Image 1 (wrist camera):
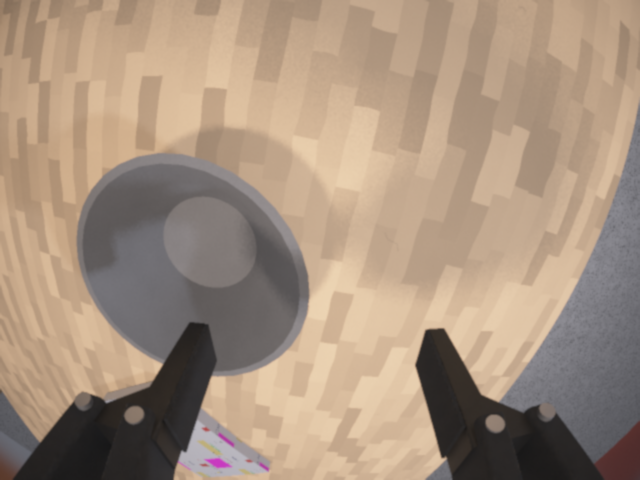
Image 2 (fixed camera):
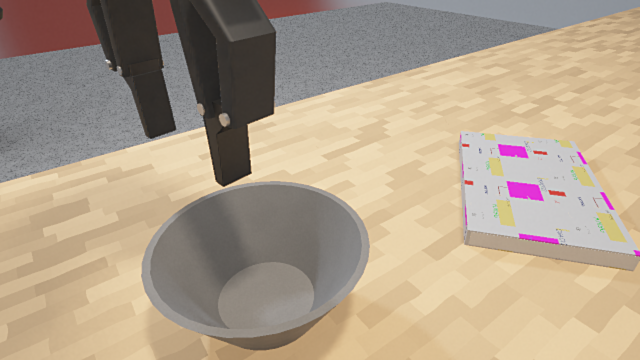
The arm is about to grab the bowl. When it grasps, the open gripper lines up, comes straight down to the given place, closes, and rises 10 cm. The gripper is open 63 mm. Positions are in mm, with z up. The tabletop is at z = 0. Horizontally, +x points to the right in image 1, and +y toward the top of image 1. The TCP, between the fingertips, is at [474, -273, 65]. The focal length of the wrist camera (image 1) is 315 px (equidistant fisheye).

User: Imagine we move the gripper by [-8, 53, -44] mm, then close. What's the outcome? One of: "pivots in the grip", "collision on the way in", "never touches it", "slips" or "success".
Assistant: collision on the way in

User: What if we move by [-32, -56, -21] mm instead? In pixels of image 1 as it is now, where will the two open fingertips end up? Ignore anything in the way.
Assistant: [186, 391] and [315, 403]

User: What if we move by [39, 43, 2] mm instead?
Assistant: [350, 209] and [568, 221]
